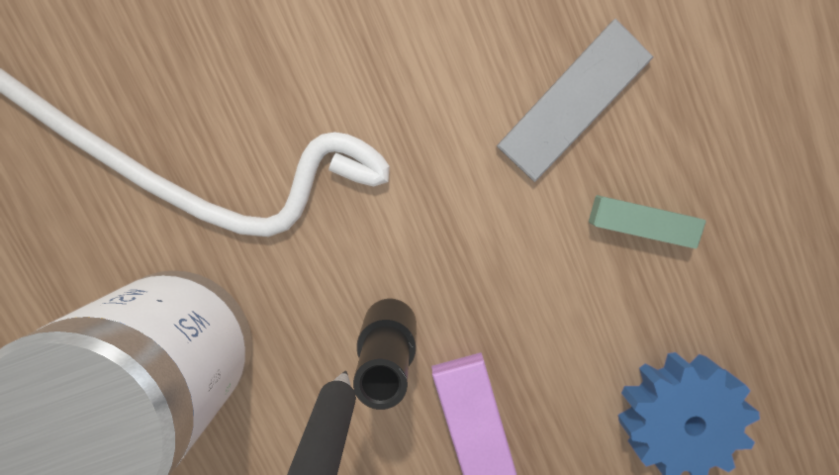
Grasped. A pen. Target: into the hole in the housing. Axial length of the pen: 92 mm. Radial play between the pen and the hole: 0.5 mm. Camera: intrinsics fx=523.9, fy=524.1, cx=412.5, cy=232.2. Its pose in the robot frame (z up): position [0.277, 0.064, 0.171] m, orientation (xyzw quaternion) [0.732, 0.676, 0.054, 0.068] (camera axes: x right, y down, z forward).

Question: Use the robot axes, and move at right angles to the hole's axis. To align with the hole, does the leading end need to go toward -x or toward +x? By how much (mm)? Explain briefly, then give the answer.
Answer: Move to the right ≈ 9.3 mm, along [0.31, 0.95, 0.00]
Move away from the viewer ≈ 1.7 mm, along [0.95, -0.31, 0.00]
x: 9.3 × 0.31 + 1.7 × 0.95 = 4.5 mm
=> +x, 4.5 mm

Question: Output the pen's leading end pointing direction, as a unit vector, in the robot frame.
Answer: [-0.02, 0.01, -1.00]

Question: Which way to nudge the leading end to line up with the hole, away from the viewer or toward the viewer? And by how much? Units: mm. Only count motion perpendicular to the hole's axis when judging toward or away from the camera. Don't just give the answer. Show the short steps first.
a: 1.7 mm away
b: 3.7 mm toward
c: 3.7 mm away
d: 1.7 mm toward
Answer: Leading end at [345, 372], hole at [380, 384]
Gap along the axis ≈ 1.1 mm
Pushed straight in, it lands at [346, 370]
Its miss has a component of 6.1 px toward the viewer
Scale that way ≈ 3.65 px/mm
Offset = 6.1 / 3.65 = 1.7 mm
=> a

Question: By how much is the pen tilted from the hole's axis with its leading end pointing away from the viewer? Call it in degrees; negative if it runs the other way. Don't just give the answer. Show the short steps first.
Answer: Leading end at [345, 372]
30 mm back along its center line: [323, 440]
If it were straight, that would be at [324, 438]
The difference has a component of 2.8 px away from the viewer
At about 4.62 px/mm, that's 2.8 / 4.62 = 0.6 mm
Its back end leans asin(0.6 / 30) = 1° that way, so its leading end points toward the viewer
=> -1

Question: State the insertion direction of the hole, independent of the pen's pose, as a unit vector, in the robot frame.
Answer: [0.00, 0.00, -1.00]

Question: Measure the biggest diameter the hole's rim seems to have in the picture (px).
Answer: 37 px

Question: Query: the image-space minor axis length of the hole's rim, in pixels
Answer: 34 px

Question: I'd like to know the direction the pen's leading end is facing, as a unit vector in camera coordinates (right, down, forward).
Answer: [0.02, -0.19, 0.98]

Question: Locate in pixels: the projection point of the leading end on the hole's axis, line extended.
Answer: [379, 386]
